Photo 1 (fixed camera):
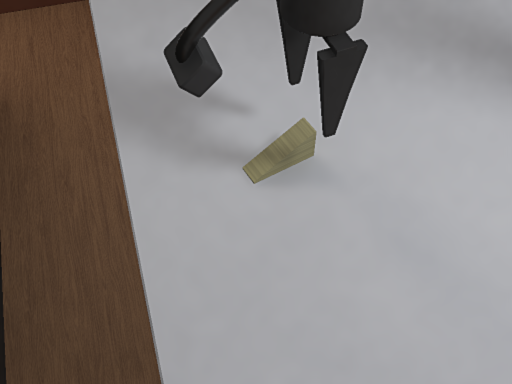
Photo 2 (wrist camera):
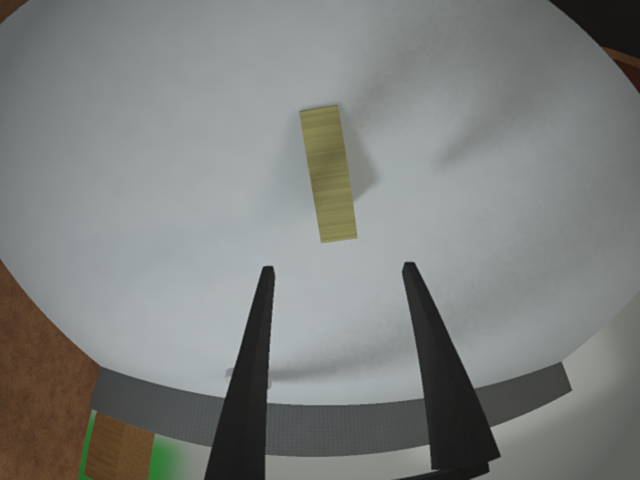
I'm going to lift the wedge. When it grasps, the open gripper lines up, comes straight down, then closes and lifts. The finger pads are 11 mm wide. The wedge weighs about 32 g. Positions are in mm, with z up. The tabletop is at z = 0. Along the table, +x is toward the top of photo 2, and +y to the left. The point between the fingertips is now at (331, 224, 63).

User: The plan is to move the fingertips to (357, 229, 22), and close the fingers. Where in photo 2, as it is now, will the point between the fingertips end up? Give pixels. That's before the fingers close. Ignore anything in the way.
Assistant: (329, 189)

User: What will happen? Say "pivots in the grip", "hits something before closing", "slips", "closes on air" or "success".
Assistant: success

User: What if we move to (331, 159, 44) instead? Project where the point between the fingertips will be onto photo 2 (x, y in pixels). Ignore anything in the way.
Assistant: (438, 244)

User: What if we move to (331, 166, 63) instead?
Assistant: (438, 266)
